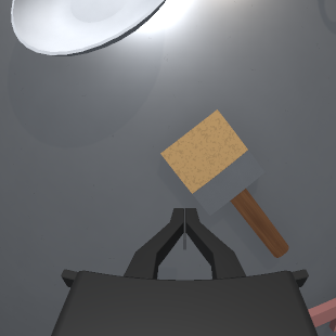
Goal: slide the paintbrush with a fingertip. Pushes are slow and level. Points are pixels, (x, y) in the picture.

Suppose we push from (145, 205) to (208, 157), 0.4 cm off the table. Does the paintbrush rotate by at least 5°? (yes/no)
yes

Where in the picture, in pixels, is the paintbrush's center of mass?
(230, 184)
